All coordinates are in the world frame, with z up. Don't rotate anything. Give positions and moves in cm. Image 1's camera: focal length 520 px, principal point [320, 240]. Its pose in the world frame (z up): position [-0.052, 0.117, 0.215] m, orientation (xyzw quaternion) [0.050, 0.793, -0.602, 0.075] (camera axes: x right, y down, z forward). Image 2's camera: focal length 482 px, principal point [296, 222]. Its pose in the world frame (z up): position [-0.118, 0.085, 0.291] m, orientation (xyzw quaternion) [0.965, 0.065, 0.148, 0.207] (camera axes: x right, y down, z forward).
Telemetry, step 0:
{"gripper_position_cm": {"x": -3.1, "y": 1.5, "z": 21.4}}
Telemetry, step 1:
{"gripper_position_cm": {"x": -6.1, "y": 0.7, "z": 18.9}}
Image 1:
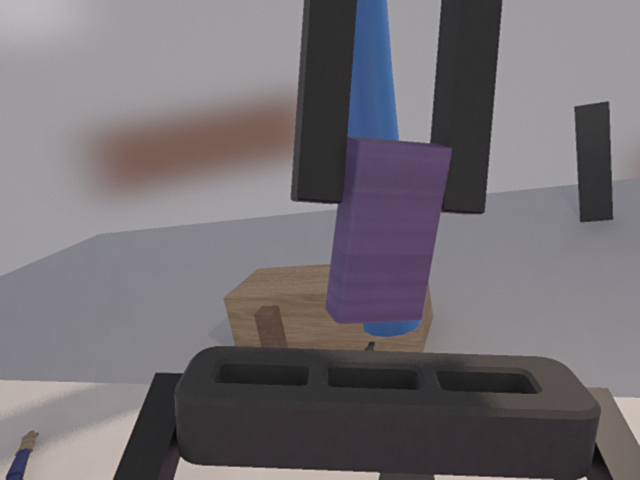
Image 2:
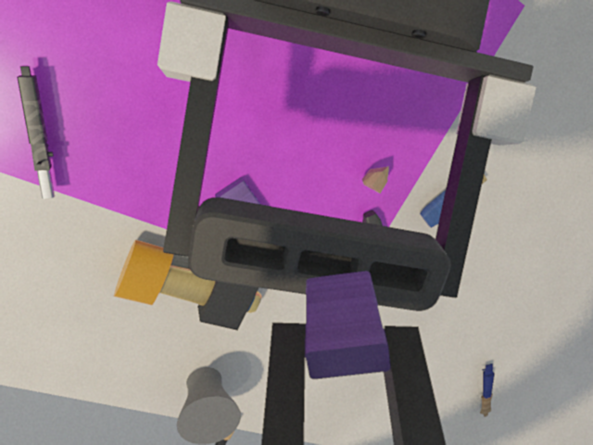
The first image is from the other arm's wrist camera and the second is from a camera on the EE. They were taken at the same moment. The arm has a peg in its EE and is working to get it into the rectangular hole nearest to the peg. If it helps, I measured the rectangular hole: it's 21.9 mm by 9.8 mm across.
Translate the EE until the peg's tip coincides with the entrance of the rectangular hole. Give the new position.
{"x": -5.9, "y": 0.5, "z": 17.3}
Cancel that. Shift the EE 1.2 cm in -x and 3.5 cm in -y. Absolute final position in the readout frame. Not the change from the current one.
{"x": -7.3, "y": -2.8, "z": 18.9}
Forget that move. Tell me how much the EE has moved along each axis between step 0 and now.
{"x": -3.0, "y": -0.8, "z": -2.5}
